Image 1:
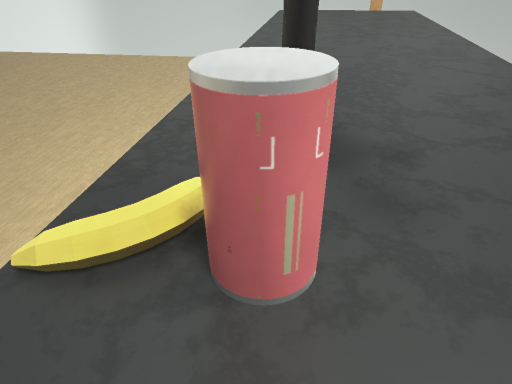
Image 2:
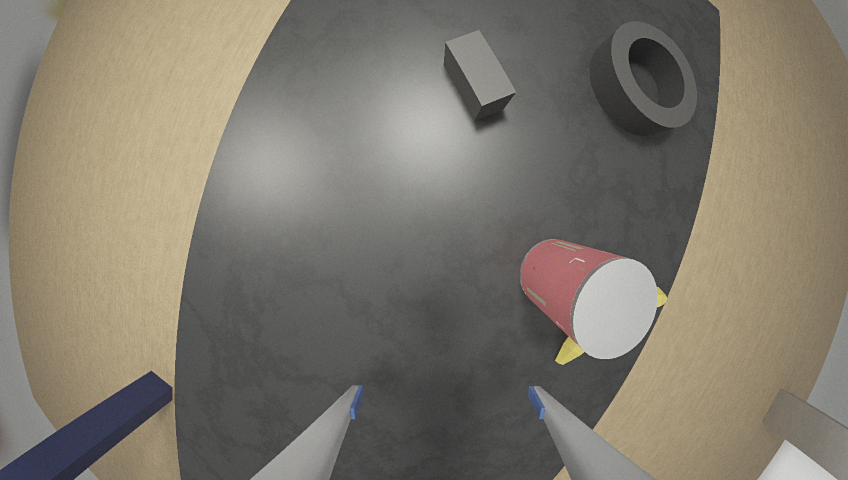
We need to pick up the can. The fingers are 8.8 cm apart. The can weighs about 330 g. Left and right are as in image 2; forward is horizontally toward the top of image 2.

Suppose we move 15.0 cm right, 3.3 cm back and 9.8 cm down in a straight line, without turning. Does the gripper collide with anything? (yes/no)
no
